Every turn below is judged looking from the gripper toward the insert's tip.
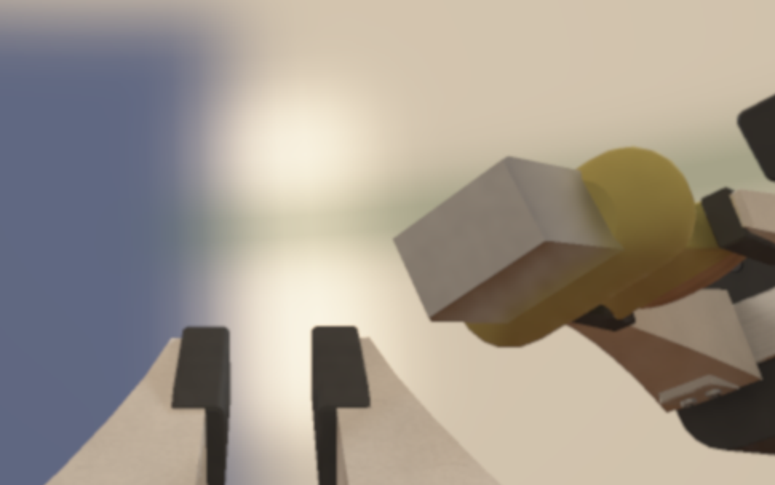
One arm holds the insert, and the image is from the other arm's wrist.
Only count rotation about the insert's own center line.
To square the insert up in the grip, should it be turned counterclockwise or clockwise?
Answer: counterclockwise
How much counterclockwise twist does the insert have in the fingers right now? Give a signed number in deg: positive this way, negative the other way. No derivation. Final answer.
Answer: -7
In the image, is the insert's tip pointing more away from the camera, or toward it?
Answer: toward
